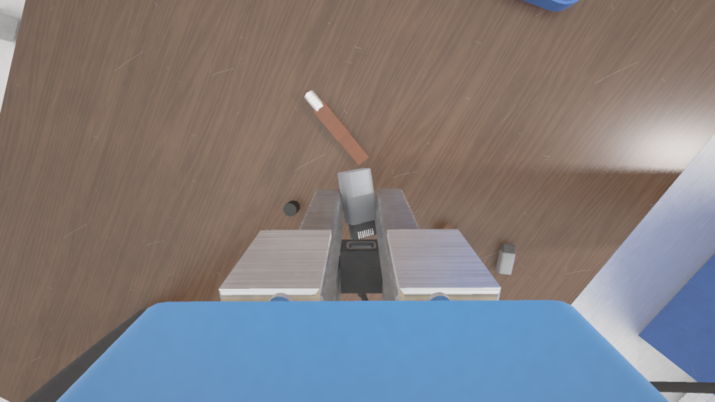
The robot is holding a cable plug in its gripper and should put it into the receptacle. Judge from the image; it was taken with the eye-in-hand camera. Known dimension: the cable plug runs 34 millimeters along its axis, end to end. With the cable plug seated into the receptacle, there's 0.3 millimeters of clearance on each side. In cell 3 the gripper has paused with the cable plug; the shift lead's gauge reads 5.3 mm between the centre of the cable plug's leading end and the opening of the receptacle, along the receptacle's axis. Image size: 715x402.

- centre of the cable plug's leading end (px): x=363, y=236
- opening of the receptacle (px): x=361, y=245
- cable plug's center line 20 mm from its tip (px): x=358, y=198
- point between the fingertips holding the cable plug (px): x=359, y=206
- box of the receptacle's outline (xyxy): [348, 242, 374, 248]
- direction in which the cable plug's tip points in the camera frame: [0.15, 0.97, 0.19]
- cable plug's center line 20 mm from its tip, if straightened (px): x=363, y=198
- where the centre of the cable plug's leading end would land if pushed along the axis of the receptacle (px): x=363, y=245

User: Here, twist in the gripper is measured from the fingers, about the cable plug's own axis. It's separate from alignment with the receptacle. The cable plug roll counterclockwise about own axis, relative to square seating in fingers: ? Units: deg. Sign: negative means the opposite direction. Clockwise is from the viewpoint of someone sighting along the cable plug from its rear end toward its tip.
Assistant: 25

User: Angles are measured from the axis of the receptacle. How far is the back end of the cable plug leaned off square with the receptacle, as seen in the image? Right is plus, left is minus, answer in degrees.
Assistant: -8°

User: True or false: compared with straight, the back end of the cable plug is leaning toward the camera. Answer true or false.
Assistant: false

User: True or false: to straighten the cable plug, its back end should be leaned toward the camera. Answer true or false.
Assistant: true

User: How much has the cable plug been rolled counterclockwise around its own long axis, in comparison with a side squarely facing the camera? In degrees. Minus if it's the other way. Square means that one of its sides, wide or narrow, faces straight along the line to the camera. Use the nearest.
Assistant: 23

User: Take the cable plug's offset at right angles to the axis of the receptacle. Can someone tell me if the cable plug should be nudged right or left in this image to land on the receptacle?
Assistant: It should be nudged left.

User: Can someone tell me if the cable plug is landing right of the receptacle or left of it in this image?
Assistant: It's landing right of it.

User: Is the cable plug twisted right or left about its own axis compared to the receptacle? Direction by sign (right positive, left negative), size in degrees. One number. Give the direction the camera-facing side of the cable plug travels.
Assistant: 25

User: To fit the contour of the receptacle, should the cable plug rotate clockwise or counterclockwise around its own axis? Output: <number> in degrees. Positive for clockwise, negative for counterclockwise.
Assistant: 25
